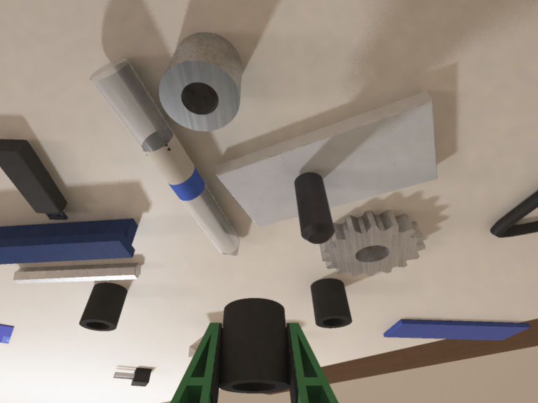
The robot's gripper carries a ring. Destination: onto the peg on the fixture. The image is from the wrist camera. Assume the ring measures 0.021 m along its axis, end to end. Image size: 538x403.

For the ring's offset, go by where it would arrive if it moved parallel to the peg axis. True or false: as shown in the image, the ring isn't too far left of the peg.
False
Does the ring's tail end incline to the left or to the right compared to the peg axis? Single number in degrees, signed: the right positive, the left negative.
0
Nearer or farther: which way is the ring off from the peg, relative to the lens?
Farther
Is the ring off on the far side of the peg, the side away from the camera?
Yes
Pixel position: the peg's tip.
[318, 238]
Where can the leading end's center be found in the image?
[254, 309]
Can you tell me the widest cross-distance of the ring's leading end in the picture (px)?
60 px
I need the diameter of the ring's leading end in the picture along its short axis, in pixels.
23 px
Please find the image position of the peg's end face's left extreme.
[308, 239]
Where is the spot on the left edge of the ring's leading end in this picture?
[224, 310]
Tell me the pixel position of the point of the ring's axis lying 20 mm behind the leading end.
[254, 382]
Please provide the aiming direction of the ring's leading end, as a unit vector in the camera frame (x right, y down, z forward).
[0.00, -0.69, 0.72]
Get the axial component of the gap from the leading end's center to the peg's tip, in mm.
10.6 mm
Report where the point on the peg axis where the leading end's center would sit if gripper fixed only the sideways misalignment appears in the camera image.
[325, 272]
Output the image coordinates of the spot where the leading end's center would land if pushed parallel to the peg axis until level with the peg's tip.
[254, 279]
